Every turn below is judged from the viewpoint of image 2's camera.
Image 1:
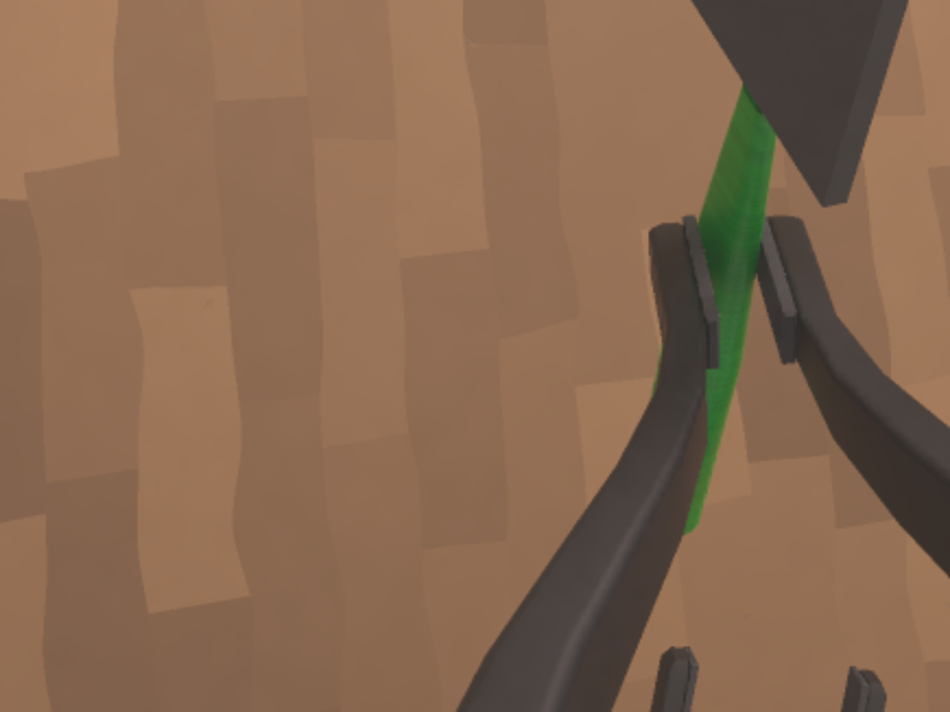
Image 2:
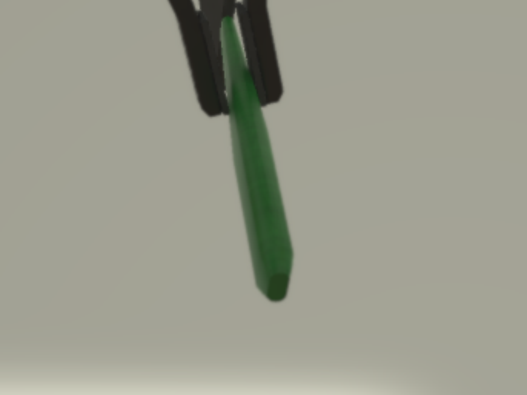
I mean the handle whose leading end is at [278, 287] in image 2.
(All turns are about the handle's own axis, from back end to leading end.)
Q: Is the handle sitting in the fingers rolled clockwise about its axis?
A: yes
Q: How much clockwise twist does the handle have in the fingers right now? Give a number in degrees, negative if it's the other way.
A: 16.0
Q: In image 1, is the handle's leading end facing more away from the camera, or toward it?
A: away
